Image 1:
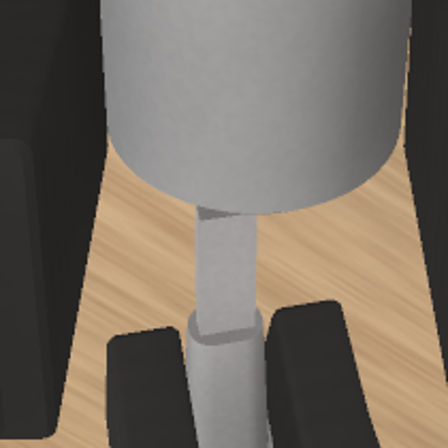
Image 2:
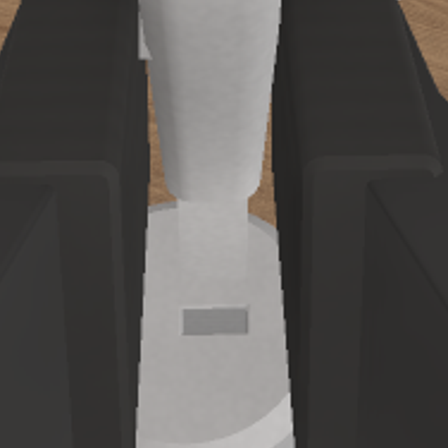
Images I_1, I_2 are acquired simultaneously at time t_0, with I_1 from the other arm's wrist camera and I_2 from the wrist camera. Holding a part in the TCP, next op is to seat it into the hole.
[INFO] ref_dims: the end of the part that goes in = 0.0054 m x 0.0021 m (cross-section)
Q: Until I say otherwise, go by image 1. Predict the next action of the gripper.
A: It's lined up and straight, so slide it straight in.

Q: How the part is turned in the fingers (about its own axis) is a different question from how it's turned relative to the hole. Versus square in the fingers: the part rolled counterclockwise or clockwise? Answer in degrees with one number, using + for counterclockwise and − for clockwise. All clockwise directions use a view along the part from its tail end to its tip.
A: 0
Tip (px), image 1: (225, 209)
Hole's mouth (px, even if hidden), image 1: (226, 131)
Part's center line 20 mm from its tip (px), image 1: (225, 362)
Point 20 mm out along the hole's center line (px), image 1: (225, 296)
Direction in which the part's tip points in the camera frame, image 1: [0.01, -0.88, -0.48]
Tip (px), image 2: (213, 267)
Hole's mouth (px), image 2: (214, 319)
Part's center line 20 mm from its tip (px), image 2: (212, 131)
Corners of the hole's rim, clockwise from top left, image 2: (182, 307), (245, 306), (246, 331), (182, 332)
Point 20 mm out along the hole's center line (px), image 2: (213, 196)
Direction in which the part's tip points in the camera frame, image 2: [0.00, 0.70, 0.71]
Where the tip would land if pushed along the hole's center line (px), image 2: (214, 319)
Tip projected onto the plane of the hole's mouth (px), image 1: (226, 131)
